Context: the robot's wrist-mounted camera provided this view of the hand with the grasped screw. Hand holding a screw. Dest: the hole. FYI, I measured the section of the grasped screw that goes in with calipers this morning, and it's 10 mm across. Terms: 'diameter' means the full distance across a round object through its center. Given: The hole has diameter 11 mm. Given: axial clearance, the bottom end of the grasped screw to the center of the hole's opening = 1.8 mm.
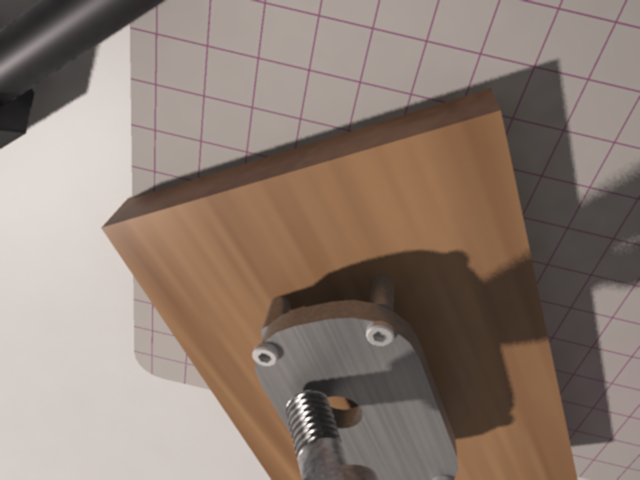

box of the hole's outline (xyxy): [314, 396, 362, 428]

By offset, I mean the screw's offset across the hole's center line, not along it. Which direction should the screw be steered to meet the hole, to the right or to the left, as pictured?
It should be steered to the right.

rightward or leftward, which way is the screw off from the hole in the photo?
leftward
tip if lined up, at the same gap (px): (337, 419)
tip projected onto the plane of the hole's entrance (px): (308, 397)
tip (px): (306, 404)

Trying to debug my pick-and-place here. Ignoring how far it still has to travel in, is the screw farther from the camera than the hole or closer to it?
Closer

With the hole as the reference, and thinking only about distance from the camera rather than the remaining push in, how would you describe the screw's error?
Closer to the camera than the target
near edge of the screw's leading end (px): (308, 389)
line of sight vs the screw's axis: 51.2°

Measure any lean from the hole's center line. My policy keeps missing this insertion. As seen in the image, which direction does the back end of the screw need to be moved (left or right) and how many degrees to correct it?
Left, 21.3 degrees

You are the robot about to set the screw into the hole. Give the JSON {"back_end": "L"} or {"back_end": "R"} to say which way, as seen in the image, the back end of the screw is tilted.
{"back_end": "R"}

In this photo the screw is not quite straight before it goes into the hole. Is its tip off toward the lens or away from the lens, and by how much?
Away from the lens, 2.8°

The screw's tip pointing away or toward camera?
away
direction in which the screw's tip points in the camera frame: [-0.24, -0.53, 0.81]
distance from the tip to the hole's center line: 8.1 mm
